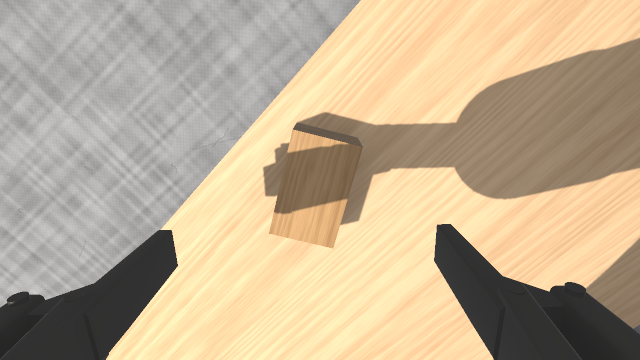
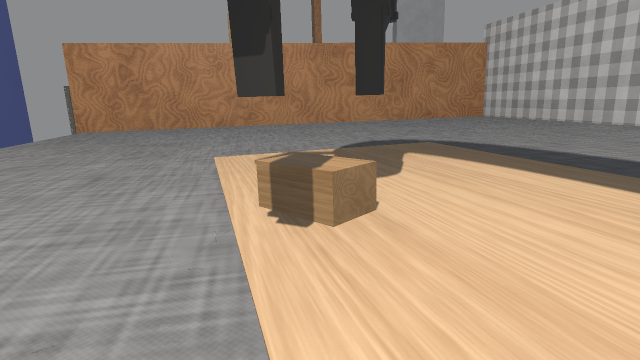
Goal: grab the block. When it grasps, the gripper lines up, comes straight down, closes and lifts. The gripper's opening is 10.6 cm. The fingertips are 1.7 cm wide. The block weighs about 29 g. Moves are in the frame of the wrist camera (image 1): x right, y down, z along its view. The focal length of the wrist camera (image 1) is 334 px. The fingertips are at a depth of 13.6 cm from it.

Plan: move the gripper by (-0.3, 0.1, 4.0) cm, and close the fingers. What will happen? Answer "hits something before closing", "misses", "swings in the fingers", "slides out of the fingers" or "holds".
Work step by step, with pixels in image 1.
Open fingertips: (202, 234) and (404, 230)
Their height above the table: 2.1 cm
Way in: clear.
The fingers overlap it by 0.5 cm from their tips.
Width at the pads: 3.6 cm
Once gripped, the pads press on it about 10° from head-on.
Weight: about 29 g
Center of mass: (314, 184), 2.3 cm horizontally from the middle of where it's gripped
The pads can hold that.
Answer: holds

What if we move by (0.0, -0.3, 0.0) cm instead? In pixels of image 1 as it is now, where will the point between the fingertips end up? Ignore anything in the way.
(304, 239)

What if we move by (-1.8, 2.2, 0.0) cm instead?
(260, 299)

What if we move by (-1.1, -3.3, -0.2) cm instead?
(276, 164)

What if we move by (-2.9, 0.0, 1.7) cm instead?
(242, 238)

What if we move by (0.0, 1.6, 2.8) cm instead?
(306, 266)

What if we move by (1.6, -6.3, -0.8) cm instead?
(343, 86)

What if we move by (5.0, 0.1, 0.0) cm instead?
(427, 247)
